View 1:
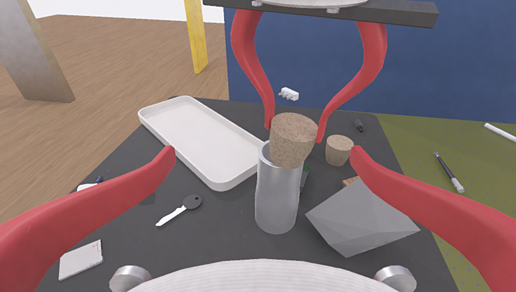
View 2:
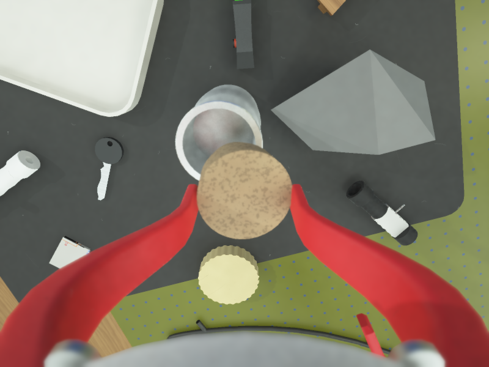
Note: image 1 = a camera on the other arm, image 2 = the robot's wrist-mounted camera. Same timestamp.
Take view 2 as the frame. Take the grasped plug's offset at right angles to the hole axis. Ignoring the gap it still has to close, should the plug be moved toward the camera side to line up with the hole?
Yes
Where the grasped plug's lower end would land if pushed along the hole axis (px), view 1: (285, 161)
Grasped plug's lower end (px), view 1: (286, 157)
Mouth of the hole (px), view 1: (281, 151)
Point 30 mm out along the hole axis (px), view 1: (284, 121)
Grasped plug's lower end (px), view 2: (236, 170)
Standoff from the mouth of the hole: 4.5 mm
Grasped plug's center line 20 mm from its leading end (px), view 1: (291, 138)
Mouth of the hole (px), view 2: (219, 145)
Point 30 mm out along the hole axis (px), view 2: (212, 165)
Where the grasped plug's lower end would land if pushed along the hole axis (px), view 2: (236, 167)
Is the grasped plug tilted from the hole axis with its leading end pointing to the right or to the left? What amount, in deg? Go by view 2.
7.4° left
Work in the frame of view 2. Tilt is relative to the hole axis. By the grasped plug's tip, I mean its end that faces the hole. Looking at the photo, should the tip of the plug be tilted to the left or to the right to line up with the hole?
To the right.
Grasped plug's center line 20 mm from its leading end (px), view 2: (241, 186)
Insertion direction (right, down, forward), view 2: [0.00, -0.36, 0.93]
